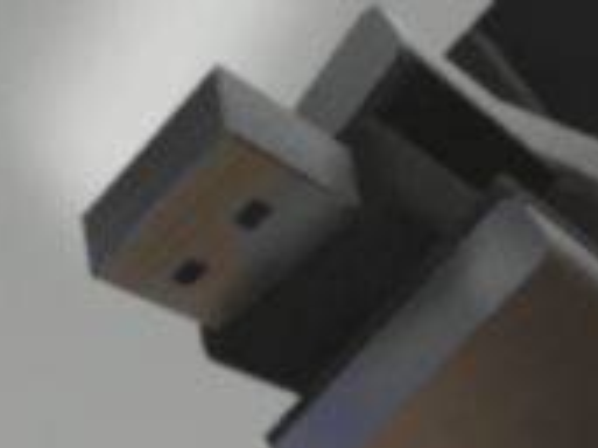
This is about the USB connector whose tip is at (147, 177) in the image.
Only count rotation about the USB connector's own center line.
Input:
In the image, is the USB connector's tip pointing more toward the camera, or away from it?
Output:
Toward
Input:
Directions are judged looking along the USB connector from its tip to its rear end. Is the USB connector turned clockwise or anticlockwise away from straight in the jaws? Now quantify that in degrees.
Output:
16° clockwise
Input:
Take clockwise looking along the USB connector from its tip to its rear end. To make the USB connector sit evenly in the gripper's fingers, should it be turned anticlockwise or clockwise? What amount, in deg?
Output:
16° anticlockwise
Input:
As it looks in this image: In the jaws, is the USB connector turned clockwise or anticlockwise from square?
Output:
Clockwise
